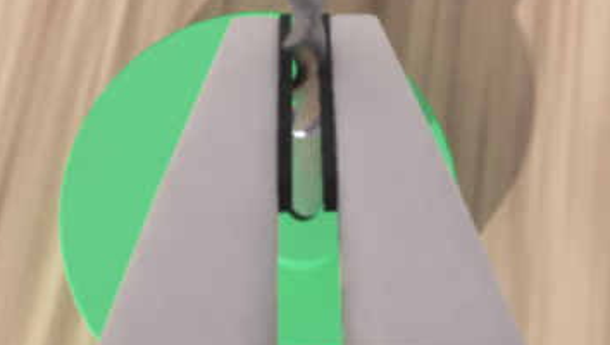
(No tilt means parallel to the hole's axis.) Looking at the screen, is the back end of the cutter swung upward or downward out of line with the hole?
upward
